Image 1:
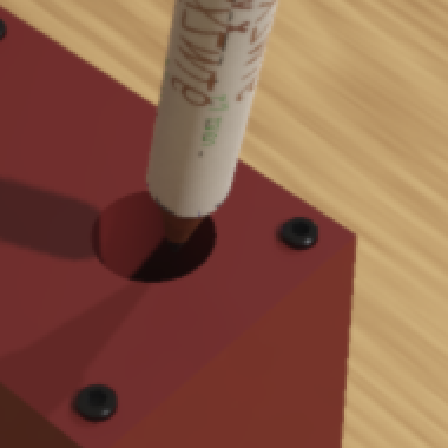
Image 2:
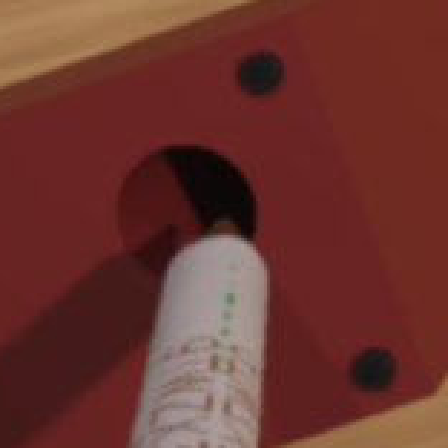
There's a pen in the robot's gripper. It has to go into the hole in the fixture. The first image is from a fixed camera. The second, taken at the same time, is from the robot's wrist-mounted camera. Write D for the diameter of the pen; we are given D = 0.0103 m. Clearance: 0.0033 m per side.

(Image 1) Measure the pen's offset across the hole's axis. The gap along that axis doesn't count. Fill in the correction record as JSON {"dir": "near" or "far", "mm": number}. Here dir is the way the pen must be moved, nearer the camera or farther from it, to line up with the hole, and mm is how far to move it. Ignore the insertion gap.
{"dir": "far", "mm": 5}

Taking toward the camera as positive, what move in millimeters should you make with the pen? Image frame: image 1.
-5 mm

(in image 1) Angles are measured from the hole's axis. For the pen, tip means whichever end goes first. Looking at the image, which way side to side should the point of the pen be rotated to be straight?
Right

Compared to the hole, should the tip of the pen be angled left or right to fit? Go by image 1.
Right.

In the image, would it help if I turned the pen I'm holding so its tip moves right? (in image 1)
Yes

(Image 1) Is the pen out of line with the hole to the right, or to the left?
right

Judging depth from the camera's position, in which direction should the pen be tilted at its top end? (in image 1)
Away from the camera's position

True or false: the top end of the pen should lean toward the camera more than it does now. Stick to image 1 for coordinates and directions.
False
